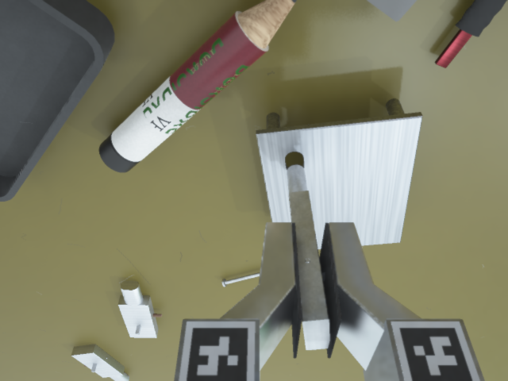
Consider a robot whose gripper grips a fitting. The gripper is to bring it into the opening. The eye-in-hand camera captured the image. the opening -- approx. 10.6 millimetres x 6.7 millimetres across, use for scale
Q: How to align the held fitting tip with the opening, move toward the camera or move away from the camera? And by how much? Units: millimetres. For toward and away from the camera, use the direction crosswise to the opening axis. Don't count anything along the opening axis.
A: Toward, 2 mm

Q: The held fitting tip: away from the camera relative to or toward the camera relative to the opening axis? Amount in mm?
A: Away, 2 mm

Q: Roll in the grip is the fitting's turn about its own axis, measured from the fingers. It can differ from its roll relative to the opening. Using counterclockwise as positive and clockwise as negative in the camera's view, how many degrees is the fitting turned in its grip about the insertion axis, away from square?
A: +8°
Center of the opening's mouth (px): x=294, y=162
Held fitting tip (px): x=295, y=174
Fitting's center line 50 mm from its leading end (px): x=313, y=306
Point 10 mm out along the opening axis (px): x=296, y=182
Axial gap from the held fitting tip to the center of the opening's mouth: 4 mm
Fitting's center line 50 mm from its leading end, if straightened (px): x=308, y=305
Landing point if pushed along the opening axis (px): x=295, y=166
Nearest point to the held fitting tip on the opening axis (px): x=295, y=171
